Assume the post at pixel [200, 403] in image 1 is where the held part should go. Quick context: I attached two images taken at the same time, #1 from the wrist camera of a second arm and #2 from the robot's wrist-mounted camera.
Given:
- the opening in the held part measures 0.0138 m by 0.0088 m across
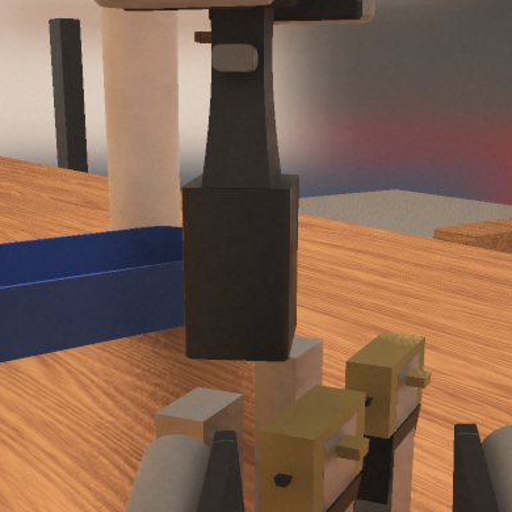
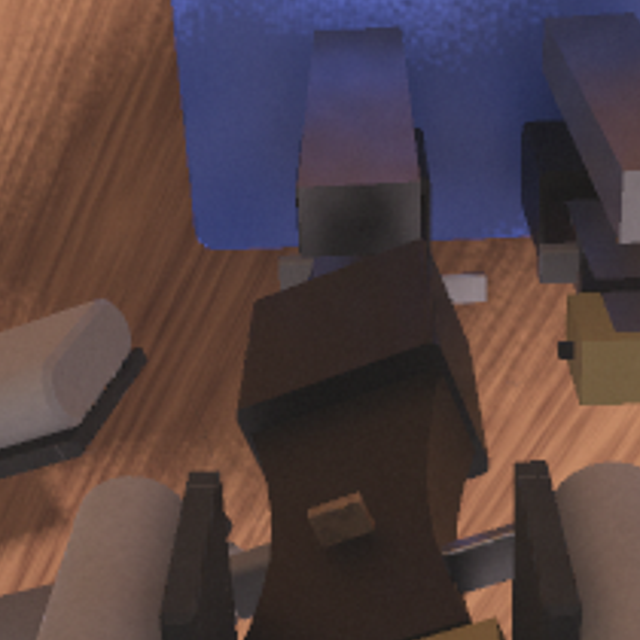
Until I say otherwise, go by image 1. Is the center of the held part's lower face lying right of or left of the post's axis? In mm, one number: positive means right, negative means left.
+6.8

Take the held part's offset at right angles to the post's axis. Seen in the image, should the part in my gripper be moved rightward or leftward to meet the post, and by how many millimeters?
Leftward, 6.8 mm

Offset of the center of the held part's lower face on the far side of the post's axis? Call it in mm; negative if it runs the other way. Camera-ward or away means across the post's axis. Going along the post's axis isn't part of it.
-3.7

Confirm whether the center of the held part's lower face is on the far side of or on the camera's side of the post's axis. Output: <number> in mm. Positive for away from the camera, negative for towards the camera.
-3.7

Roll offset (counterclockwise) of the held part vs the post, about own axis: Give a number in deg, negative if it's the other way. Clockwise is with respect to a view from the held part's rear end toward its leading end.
+20
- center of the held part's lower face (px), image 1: [244, 341]
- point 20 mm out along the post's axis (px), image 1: [198, 278]
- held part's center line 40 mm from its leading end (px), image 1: [243, 59]
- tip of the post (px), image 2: [359, 220]
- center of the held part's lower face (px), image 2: [361, 327]
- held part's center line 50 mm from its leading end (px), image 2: [364, 626]
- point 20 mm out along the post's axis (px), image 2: [360, 295]
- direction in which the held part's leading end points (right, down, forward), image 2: [0.06, -0.46, 0.89]
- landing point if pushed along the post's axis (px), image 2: [361, 283]
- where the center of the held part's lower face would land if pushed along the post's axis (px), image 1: [244, 411]

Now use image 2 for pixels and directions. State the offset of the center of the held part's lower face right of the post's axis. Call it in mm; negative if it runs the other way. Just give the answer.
+0.1
